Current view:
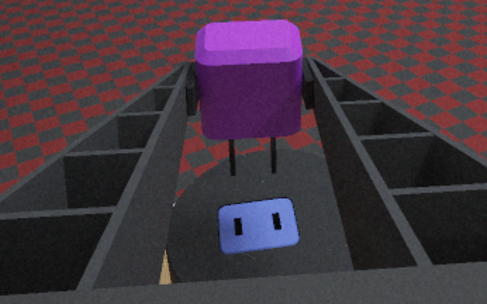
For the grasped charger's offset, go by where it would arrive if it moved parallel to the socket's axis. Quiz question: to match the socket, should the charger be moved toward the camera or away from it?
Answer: Toward it
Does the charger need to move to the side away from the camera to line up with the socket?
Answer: No
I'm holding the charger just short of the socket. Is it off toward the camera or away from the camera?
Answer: It's off away from the camera.
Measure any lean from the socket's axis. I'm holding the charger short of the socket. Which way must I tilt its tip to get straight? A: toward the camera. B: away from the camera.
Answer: A
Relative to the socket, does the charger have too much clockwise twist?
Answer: Yes.
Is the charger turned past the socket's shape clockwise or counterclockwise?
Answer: clockwise
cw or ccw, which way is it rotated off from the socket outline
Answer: cw
